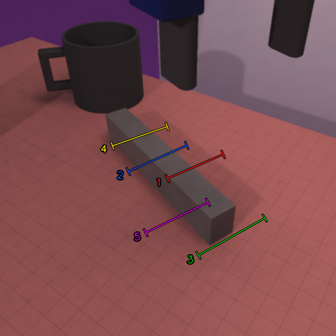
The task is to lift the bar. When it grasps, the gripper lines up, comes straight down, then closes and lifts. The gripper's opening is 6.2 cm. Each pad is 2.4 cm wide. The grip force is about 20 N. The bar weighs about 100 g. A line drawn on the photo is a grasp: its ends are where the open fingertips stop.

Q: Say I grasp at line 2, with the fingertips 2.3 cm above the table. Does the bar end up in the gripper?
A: Yes
